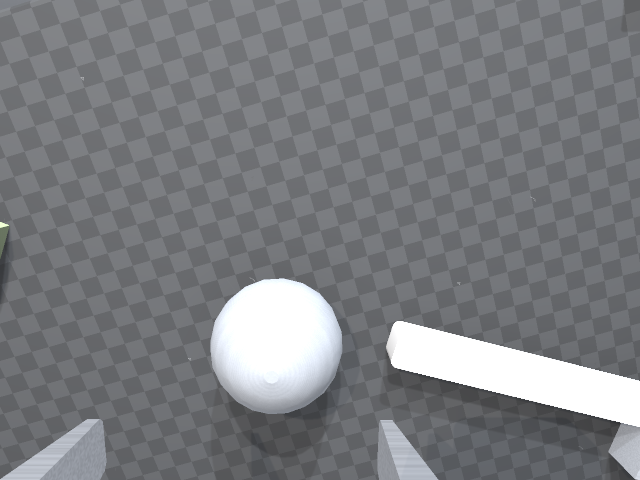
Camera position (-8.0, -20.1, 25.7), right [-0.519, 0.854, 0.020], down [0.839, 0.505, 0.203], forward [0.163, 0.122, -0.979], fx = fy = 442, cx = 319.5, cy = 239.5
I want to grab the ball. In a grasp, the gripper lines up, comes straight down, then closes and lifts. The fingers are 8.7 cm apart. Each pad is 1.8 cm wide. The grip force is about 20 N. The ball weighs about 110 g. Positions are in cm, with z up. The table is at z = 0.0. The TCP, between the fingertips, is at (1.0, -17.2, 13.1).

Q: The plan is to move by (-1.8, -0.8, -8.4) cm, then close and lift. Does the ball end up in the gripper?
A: No
